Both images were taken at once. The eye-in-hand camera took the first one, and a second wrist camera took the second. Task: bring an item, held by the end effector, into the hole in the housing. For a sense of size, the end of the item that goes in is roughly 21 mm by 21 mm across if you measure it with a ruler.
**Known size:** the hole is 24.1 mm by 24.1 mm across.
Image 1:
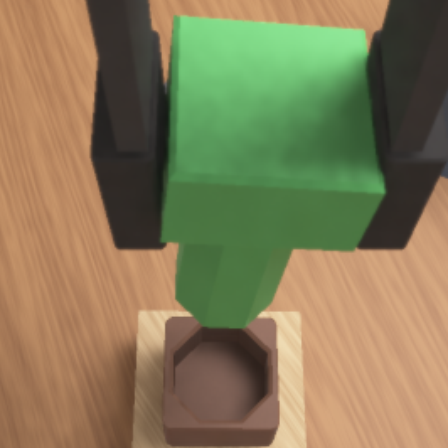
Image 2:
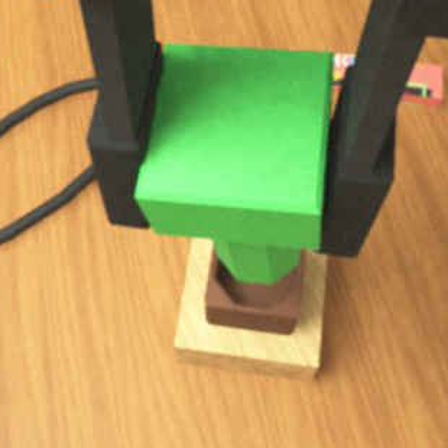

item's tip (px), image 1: (223, 282)
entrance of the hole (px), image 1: (221, 371)
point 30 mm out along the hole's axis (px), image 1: (223, 333)
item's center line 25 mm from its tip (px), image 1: (238, 226)
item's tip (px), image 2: (259, 243)
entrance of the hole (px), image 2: (256, 267)
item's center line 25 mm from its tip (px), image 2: (253, 207)
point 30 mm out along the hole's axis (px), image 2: (260, 228)
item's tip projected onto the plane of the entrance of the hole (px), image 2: (254, 292)
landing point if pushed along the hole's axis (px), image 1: (219, 339)
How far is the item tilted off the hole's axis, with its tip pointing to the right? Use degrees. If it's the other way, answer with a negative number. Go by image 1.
-5
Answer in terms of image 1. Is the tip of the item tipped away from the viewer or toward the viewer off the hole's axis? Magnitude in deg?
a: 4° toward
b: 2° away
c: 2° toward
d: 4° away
a
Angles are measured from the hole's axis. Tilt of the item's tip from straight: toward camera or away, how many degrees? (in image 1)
Toward, 4°
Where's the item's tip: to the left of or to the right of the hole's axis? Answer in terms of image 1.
left
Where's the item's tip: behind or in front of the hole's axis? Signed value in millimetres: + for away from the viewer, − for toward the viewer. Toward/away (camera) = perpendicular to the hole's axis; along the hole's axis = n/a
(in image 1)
8.3
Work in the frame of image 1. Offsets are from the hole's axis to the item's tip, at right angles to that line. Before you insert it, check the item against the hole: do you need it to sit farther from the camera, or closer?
Closer
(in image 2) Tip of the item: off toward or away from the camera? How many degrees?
Away, 4°
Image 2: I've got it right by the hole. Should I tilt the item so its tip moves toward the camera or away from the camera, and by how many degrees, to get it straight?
Tip toward the camera, 4°
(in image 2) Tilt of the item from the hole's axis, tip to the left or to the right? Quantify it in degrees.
6° right
